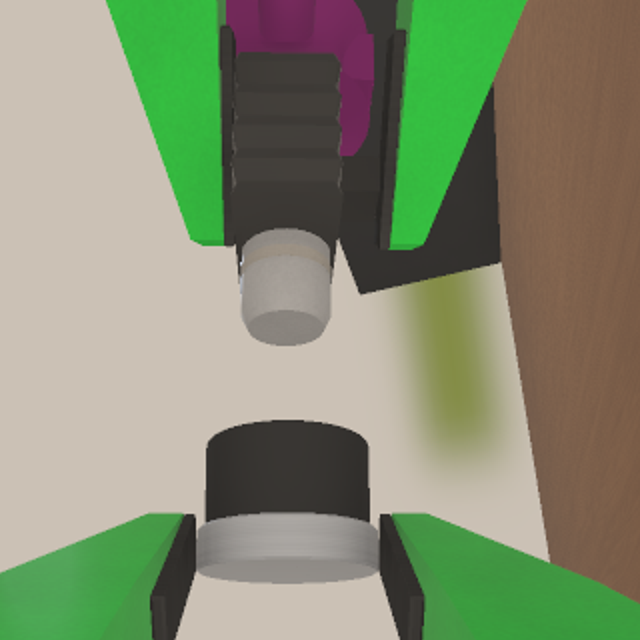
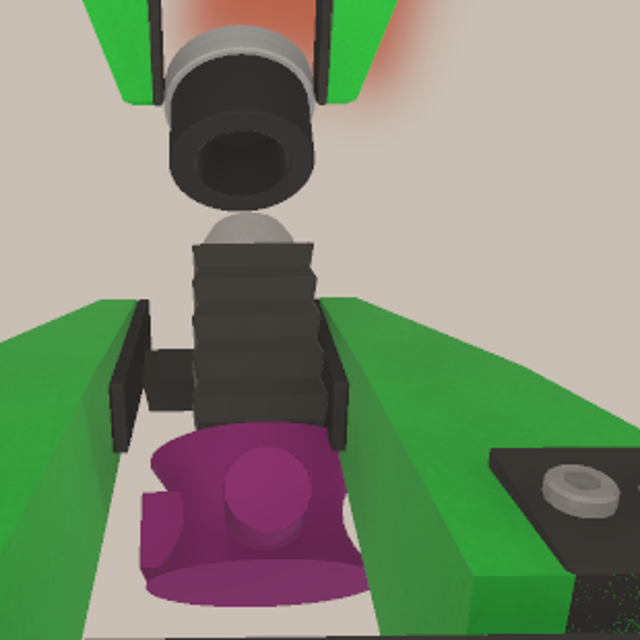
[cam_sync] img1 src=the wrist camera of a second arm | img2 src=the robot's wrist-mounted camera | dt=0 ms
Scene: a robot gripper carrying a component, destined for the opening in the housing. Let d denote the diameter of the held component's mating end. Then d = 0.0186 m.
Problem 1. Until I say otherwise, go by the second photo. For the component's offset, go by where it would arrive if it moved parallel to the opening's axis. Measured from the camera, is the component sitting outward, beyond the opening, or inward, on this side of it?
Inward
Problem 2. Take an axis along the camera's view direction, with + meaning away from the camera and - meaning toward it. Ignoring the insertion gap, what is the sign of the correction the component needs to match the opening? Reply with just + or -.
+
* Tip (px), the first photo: [285, 329]
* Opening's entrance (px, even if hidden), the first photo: [287, 447]
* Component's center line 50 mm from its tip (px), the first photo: [286, 117]
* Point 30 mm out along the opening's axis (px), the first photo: [287, 312]
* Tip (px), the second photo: [247, 236]
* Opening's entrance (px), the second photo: [241, 166]
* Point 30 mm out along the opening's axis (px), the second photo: [246, 276]
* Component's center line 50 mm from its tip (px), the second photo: [258, 474]
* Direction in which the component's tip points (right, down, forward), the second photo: [-0.03, -0.86, 0.52]
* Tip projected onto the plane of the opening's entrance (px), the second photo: [243, 150]
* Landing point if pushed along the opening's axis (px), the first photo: [285, 439]
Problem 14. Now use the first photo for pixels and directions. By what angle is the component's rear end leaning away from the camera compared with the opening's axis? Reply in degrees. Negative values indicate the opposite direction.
0
